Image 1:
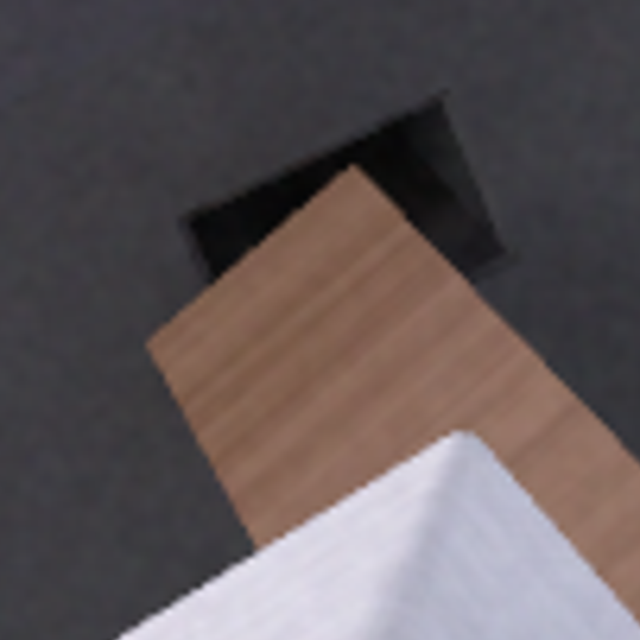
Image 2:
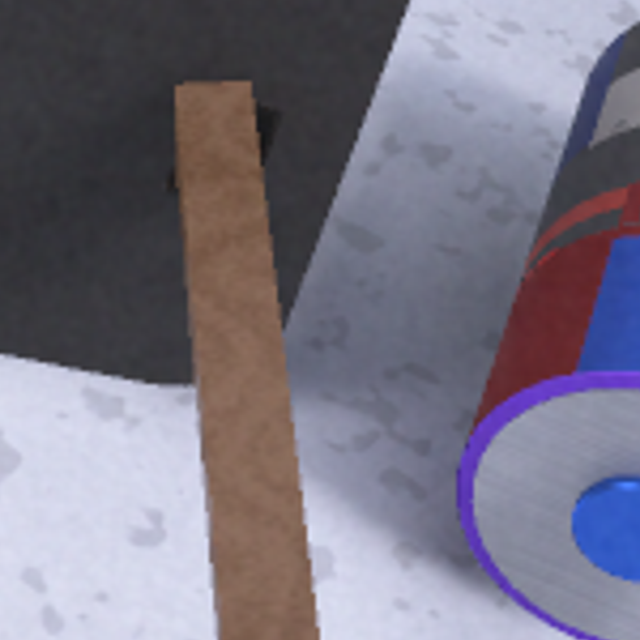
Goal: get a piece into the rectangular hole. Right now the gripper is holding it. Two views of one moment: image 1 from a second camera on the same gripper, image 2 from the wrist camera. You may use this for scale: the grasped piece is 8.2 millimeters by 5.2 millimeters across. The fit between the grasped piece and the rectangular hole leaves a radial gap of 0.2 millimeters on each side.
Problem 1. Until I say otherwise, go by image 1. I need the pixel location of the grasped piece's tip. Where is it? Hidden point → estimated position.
(302, 313)
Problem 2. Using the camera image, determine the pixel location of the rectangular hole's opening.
(351, 240)
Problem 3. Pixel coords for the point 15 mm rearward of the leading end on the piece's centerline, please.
(394, 437)
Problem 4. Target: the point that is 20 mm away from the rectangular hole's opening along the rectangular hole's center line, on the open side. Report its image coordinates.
(515, 460)
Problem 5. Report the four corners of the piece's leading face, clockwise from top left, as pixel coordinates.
(144, 341), (352, 163), (457, 286), (253, 463)
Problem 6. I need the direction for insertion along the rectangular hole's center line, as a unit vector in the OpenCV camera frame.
[-0.30, -0.19, 0.94]
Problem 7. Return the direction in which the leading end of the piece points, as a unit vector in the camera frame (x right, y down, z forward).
[-0.26, -0.10, 0.96]
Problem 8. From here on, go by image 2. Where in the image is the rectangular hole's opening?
(222, 151)
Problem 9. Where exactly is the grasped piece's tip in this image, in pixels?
(213, 127)
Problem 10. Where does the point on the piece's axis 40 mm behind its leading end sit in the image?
(260, 580)
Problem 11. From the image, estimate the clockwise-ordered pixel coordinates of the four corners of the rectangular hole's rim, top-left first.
(199, 96), (277, 113), (245, 205), (169, 189)
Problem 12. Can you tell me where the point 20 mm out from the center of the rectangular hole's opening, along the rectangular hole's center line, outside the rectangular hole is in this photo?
(216, 351)
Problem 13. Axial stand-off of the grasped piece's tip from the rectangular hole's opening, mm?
0 mm
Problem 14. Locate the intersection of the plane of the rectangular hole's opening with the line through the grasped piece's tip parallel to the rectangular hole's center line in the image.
(213, 123)
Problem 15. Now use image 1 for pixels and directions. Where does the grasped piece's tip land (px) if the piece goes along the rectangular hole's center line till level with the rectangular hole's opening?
(299, 309)
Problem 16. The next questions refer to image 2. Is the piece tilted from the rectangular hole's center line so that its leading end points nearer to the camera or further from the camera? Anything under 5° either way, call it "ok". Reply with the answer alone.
ok
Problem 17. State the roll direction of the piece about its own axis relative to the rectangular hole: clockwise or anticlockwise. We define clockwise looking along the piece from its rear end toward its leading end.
anticlockwise
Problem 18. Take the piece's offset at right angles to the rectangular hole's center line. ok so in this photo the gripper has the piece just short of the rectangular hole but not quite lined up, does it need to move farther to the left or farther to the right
farther to the right
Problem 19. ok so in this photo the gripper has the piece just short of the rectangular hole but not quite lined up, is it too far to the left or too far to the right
too far to the left
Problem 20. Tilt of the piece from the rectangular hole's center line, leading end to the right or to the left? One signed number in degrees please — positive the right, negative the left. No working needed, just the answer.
-5.2
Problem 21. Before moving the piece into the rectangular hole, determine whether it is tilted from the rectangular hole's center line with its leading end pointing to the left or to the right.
left
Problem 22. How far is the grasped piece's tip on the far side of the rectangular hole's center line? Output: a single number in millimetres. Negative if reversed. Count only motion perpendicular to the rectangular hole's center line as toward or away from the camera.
-3
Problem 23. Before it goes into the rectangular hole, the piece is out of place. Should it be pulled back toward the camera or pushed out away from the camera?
Pushed out
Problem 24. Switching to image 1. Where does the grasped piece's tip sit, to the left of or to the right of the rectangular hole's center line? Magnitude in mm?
left, 2 mm
